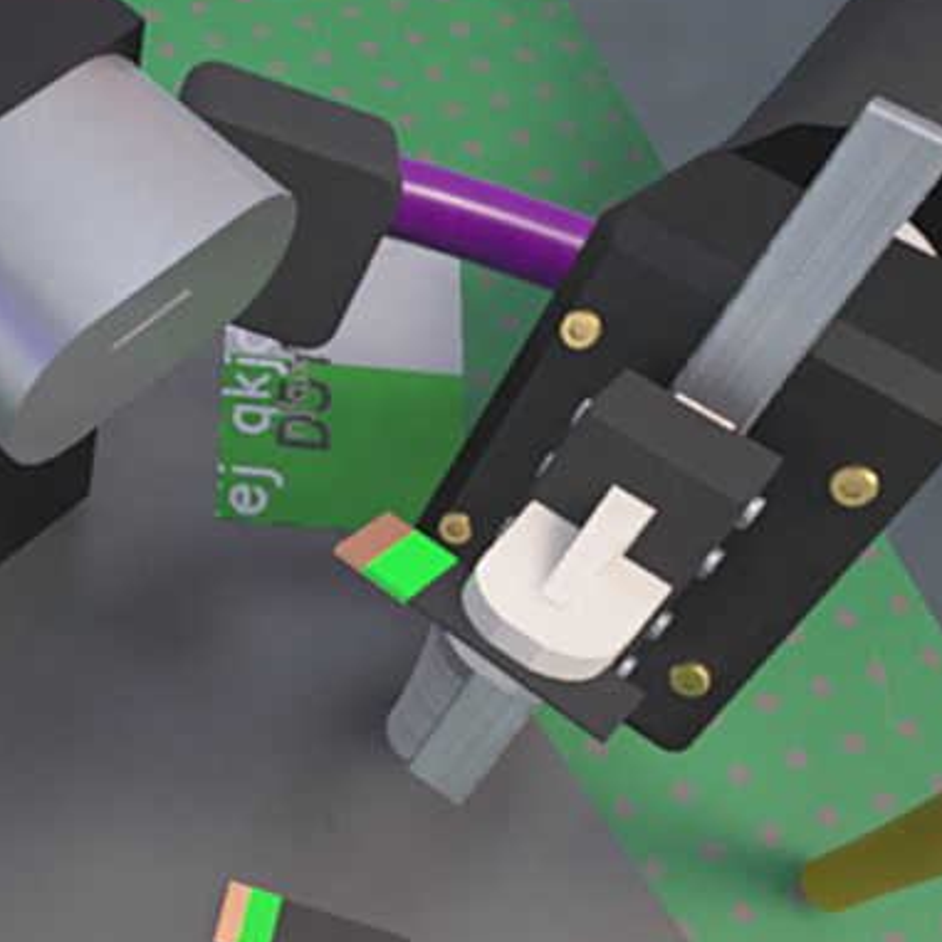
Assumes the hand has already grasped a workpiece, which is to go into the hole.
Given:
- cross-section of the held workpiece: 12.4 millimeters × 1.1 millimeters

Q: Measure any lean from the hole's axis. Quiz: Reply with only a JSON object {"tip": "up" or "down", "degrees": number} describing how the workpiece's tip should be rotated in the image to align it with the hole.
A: {"tip": "up", "degrees": 7}
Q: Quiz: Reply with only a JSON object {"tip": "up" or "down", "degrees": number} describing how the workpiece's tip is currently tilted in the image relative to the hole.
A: {"tip": "down", "degrees": 7}
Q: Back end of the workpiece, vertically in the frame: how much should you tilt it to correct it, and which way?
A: 7°, down
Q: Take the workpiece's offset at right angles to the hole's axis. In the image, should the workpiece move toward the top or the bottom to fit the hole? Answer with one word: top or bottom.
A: top
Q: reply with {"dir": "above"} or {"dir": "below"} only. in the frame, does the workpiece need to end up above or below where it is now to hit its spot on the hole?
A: {"dir": "above"}
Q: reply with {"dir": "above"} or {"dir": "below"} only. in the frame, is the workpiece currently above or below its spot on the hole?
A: {"dir": "below"}
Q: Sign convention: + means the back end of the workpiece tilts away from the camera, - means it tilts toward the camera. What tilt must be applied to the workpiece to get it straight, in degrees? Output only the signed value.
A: +3
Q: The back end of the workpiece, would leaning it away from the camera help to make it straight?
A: Yes
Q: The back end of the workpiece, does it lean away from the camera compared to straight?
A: No
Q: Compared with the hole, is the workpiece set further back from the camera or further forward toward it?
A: Further forward
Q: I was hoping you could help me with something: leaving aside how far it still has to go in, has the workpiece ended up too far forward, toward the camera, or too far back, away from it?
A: forward
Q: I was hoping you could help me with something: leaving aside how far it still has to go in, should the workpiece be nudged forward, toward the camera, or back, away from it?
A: back
